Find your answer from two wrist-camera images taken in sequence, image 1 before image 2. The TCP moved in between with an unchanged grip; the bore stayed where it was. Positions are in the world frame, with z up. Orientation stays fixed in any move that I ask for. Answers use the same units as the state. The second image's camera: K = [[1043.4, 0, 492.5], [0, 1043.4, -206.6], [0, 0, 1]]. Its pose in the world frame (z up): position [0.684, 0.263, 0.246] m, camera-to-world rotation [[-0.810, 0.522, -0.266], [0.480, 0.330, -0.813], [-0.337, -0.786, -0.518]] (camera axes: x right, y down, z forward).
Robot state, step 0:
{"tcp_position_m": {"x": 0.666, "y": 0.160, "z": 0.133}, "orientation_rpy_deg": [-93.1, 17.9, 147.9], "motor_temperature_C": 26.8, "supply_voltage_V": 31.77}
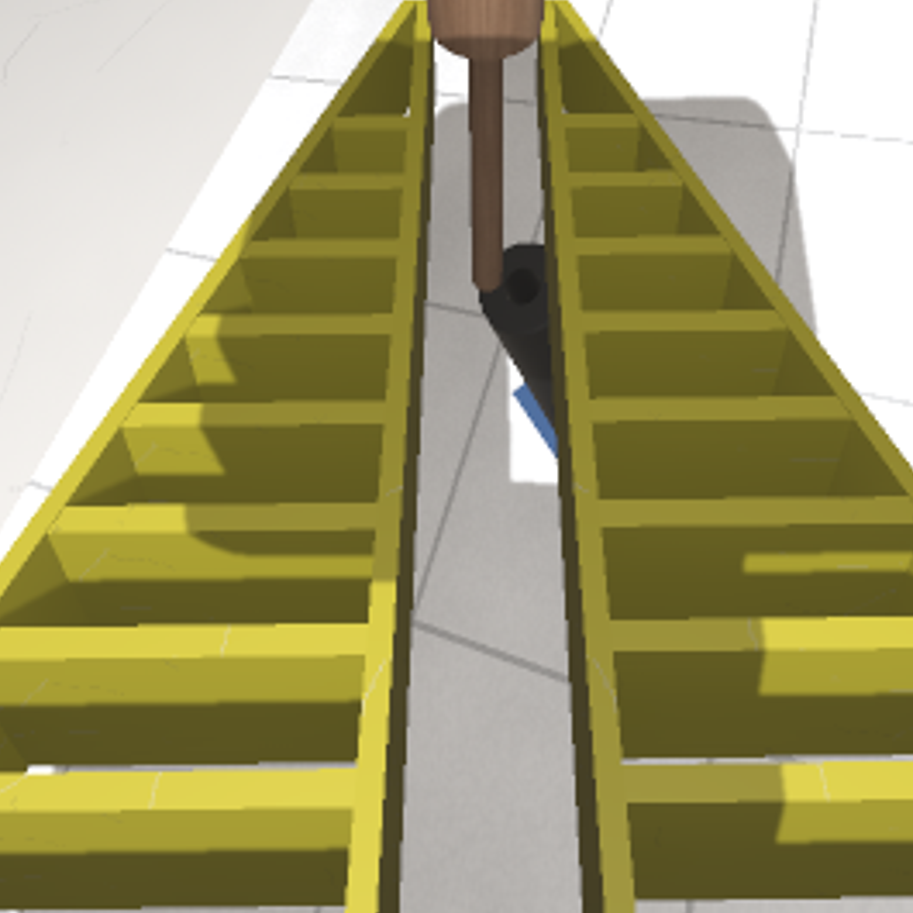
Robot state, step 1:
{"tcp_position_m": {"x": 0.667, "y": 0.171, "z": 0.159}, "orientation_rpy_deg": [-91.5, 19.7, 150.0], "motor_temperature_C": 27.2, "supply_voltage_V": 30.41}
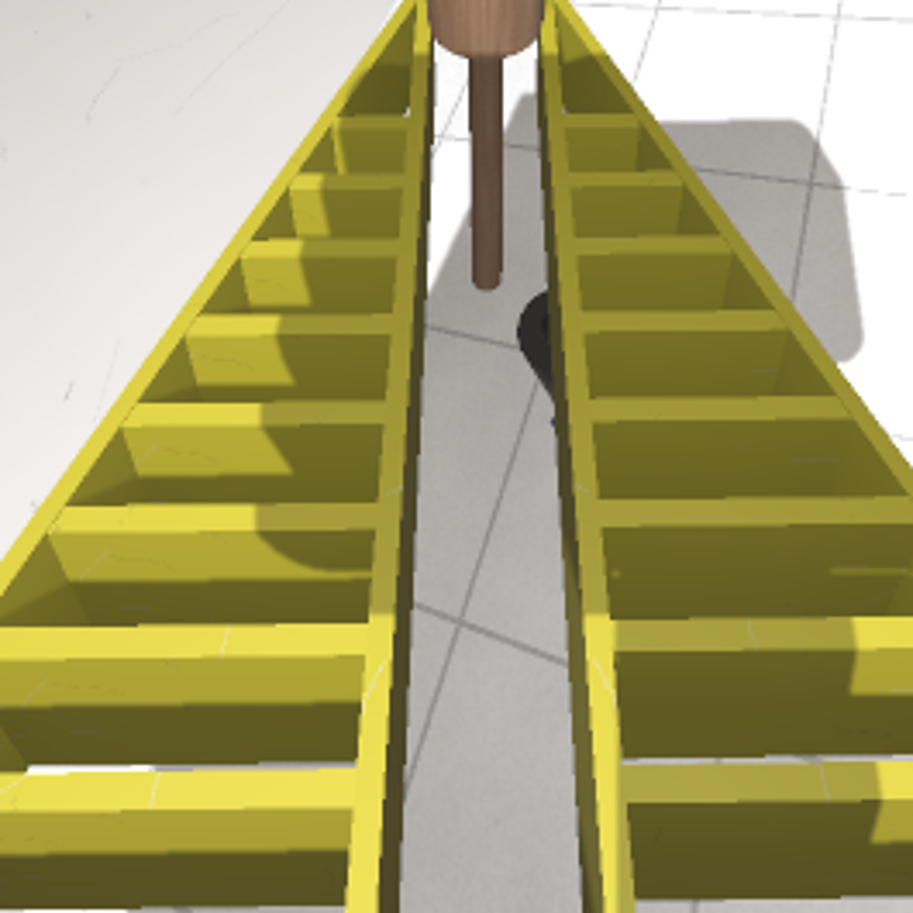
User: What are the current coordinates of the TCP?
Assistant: {"x": 0.667, "y": 0.171, "z": 0.159}

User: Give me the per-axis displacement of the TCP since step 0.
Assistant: {"x": 0.001, "y": 0.011, "z": 0.026}

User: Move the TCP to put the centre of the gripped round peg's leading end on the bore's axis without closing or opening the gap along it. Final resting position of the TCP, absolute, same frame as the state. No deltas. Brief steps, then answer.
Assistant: Now at {"x": 0.667, "y": 0.171, "z": 0.159}
Move by {"x": -0.005, "y": -0.004, "z": 0.000}
x: 0.667 - 0.005 = 0.662
y: 0.171 - 0.004 = 0.167
z: 0.159 + 0.000 = 0.159
Answer: {"x": 0.662, "y": 0.167, "z": 0.159}
